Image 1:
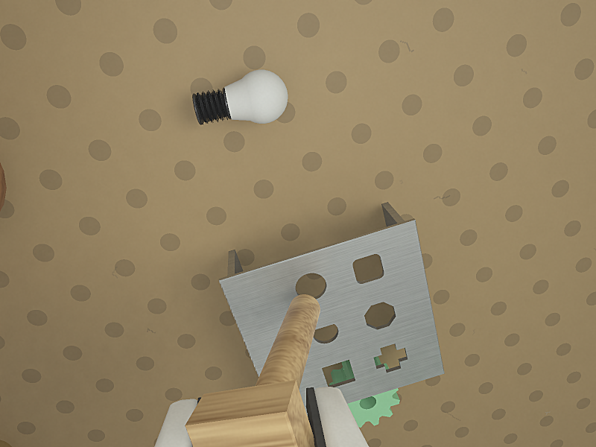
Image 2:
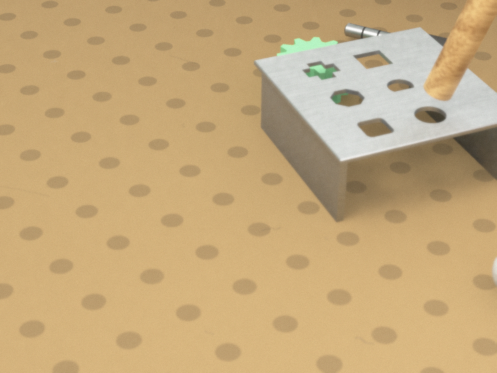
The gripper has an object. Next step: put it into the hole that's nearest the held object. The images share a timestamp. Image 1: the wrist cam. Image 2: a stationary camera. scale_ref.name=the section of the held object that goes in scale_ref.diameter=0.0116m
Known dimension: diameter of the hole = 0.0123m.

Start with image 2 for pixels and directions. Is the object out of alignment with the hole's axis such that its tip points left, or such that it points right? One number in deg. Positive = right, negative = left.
-18.0

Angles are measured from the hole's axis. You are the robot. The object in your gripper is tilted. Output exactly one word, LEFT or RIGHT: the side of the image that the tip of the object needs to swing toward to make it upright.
RIGHT

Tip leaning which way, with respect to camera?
Away from the camera.

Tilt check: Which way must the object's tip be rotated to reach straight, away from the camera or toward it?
The tip must be rotated 2.3° toward the camera.

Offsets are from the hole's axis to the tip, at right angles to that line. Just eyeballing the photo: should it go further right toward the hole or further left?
It should go further left.

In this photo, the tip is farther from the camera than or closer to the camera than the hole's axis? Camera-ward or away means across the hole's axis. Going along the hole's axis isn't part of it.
farther
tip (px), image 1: (305, 308)
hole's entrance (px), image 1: (311, 286)
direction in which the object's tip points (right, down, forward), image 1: [0.17, -0.26, 0.95]
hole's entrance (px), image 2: (430, 114)
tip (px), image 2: (437, 91)
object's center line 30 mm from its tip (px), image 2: (471, 27)
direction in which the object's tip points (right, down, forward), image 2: [-0.30, 0.72, 0.63]
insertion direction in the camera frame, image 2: [-0.01, 0.81, 0.58]
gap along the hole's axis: 7 mm
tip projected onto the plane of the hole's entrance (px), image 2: (435, 107)
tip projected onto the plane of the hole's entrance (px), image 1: (302, 298)

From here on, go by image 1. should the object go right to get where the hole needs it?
yes

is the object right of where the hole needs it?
no
